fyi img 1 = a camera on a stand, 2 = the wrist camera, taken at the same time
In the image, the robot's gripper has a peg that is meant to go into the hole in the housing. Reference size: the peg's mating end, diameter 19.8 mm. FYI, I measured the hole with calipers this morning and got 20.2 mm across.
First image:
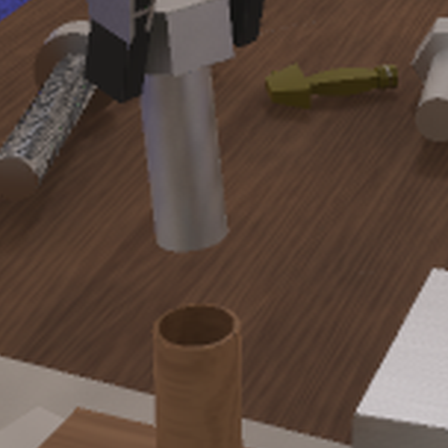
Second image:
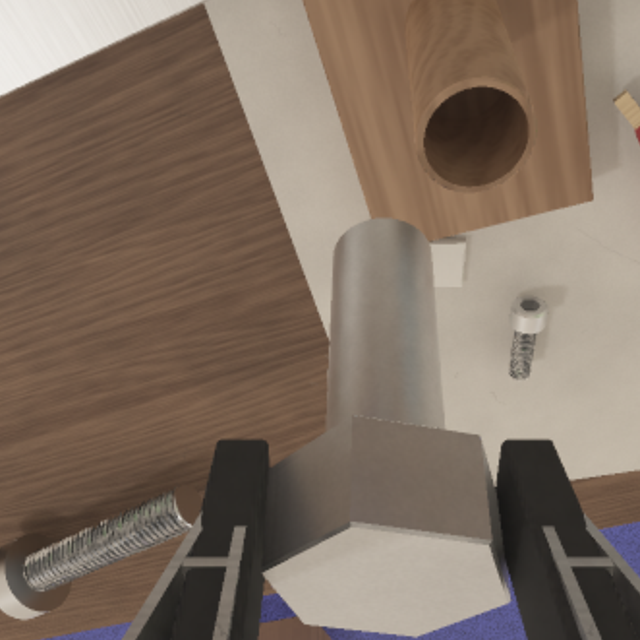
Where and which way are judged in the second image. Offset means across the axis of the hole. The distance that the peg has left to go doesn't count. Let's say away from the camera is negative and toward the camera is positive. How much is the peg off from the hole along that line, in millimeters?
-15.5 mm
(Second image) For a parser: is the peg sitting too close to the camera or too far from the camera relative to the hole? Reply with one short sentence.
It is too far from the camera.
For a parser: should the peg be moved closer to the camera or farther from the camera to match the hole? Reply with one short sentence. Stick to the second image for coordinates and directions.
It should be moved closer to the camera.
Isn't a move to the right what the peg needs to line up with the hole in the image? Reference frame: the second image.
Yes
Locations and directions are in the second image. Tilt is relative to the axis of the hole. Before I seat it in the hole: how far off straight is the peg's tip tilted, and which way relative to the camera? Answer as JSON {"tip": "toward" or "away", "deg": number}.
{"tip": "toward", "deg": 6}
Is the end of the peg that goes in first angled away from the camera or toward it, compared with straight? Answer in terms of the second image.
toward
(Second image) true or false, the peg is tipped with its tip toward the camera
true
